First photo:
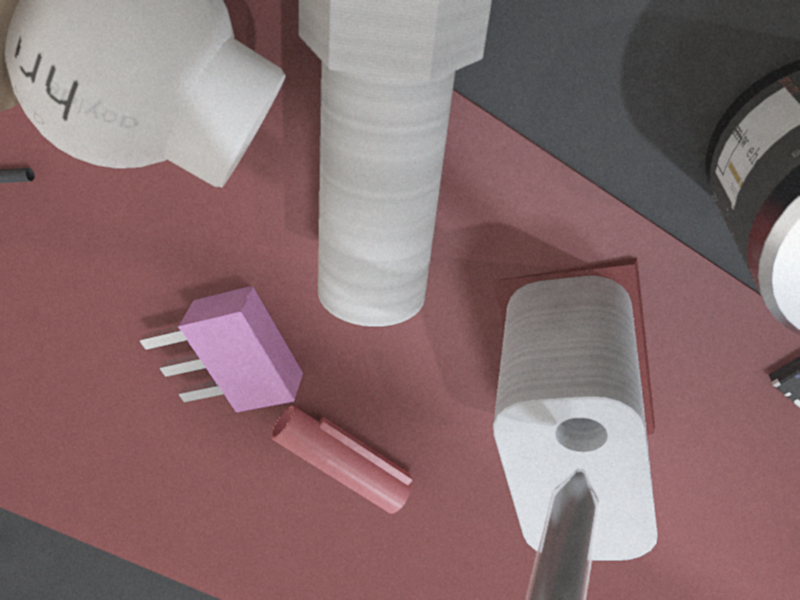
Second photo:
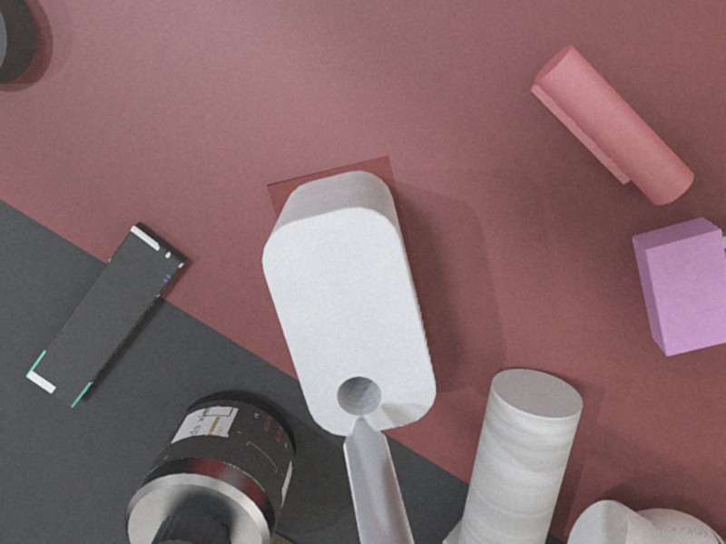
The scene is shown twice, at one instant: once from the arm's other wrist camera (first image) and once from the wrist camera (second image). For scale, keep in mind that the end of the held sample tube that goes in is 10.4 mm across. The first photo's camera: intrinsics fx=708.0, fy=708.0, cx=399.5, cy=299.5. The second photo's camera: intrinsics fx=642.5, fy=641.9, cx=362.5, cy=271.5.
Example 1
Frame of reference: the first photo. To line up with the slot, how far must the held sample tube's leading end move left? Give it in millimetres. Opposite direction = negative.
-0.2

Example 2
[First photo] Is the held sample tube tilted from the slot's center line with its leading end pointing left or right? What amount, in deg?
8 degrees right

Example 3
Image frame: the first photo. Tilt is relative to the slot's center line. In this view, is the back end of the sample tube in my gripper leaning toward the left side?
Yes

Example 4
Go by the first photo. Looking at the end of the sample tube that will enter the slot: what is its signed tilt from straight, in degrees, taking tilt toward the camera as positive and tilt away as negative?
-10°
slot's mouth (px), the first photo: (581, 435)
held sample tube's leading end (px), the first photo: (580, 472)
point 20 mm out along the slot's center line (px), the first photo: (582, 505)
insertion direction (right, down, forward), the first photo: [0.19, -0.61, 0.77]
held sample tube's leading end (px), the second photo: (359, 418)
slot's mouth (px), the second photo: (359, 396)
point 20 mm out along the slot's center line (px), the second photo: (358, 439)
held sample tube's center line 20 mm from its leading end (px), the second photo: (372, 477)
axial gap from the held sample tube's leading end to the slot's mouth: 11.1 mm
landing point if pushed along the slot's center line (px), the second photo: (359, 395)
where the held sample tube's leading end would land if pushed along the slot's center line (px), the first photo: (580, 435)
